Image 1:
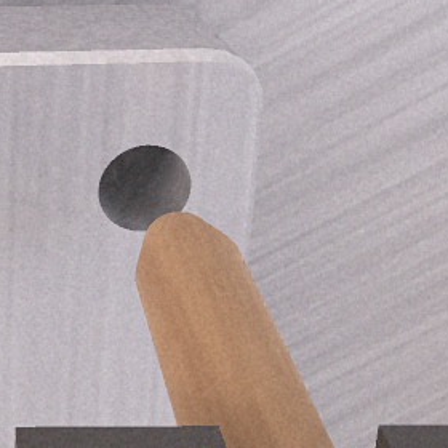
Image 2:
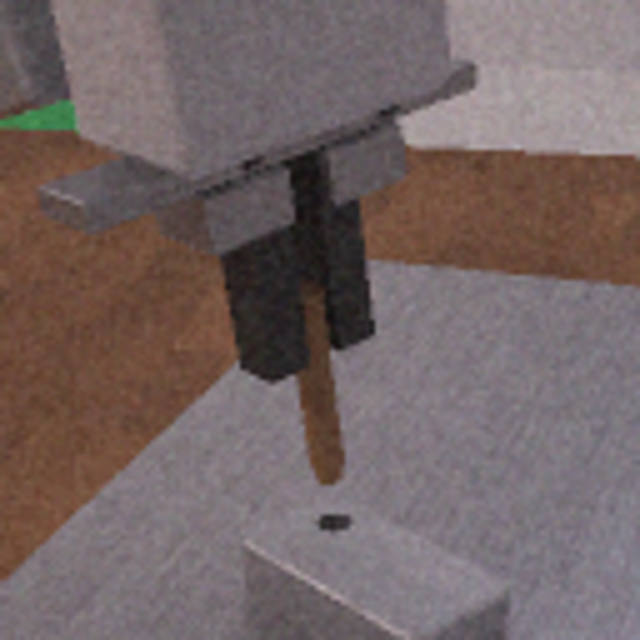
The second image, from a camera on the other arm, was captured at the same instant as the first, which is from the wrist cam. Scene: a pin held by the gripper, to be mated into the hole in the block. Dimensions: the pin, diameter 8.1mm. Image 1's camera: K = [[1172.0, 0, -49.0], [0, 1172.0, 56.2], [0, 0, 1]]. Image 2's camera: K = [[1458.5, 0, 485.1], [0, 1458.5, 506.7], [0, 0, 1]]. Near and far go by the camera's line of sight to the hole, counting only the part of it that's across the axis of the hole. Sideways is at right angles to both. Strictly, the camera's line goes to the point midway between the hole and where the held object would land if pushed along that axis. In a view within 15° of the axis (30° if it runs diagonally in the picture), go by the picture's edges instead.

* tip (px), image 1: (177, 242)
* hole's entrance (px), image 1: (144, 188)
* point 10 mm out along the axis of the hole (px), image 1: (176, 242)
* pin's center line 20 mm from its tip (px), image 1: (236, 394)
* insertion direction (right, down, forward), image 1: [-0.09, -0.32, 0.94]
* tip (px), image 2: (329, 478)
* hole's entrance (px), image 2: (335, 522)
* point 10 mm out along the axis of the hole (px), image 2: (333, 484)
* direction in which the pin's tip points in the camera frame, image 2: [0.07, 0.84, 0.54]
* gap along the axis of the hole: 11.3 mm
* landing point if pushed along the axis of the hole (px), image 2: (332, 521)
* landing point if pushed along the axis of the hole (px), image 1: (142, 181)
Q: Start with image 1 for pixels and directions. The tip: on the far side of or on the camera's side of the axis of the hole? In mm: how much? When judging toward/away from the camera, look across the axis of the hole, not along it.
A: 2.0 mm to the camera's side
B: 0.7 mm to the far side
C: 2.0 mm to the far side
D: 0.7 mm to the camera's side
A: D
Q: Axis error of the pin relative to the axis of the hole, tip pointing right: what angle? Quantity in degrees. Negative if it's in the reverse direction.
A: 5
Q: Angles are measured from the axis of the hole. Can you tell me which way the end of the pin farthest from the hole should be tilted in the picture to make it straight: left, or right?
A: Right
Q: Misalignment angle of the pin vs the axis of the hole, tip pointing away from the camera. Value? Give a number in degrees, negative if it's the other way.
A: 3
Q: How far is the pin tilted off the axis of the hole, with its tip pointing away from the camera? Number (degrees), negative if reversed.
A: 3
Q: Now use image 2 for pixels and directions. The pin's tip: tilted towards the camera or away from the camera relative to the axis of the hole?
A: away
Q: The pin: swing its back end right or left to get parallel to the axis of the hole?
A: right
